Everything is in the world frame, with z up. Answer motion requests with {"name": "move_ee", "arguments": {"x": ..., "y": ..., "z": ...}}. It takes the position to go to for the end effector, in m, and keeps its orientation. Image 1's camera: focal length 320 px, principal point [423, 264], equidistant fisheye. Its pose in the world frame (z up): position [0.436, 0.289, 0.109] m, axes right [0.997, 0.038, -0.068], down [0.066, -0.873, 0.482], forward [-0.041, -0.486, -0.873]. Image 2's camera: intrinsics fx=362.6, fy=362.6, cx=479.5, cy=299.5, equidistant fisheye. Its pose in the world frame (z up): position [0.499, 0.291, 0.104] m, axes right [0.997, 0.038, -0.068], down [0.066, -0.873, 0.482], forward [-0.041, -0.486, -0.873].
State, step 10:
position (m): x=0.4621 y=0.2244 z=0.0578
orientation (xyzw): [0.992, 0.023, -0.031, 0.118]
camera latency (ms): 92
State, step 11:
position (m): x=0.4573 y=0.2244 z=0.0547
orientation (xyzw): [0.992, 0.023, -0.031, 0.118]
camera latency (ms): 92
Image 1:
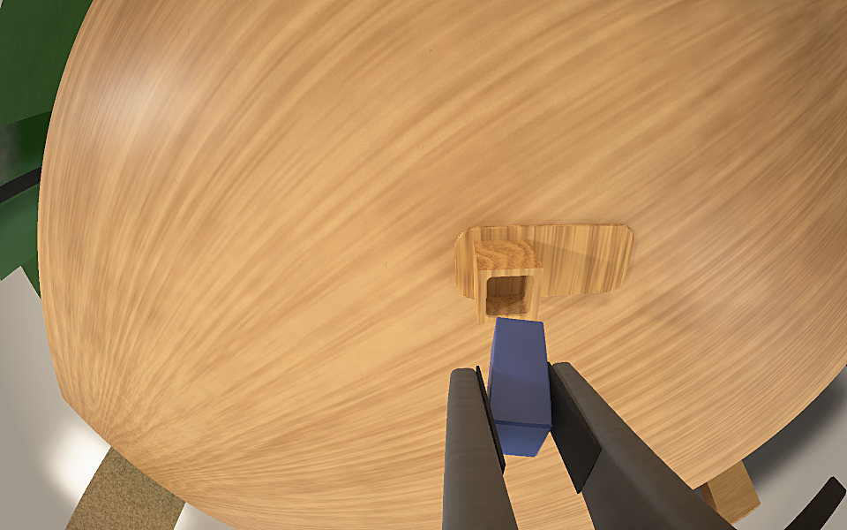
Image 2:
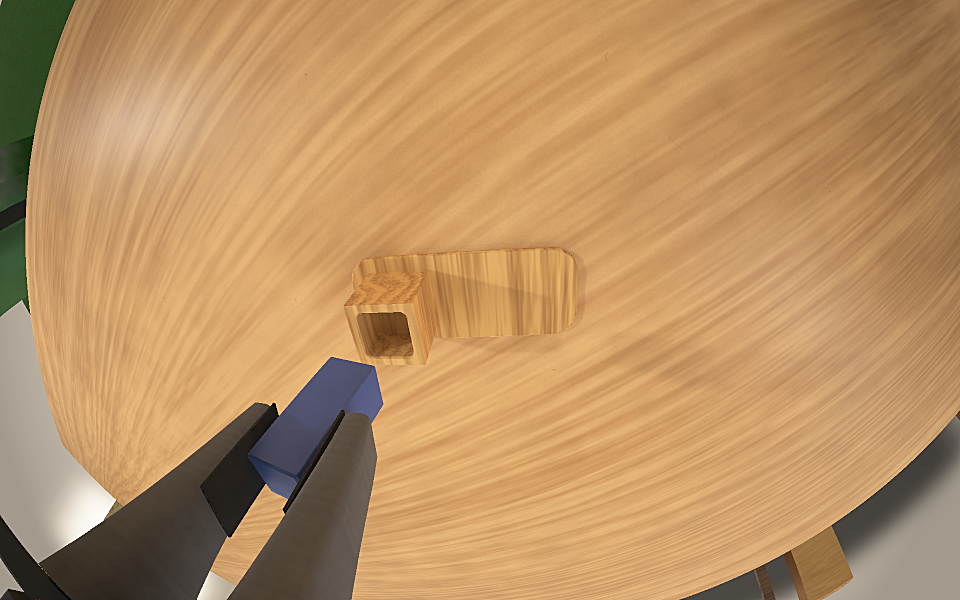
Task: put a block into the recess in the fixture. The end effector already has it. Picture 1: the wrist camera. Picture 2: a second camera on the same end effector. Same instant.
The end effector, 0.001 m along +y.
{"name": "move_ee", "arguments": {"x": 0.4573, "y": 0.2254, "z": 0.0547}}

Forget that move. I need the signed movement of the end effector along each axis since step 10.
x=-0.0048 y=0.0000 z=-0.0031

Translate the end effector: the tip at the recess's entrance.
{"name": "move_ee", "arguments": {"x": 0.4587, "y": 0.2239, "z": 0.0320}}
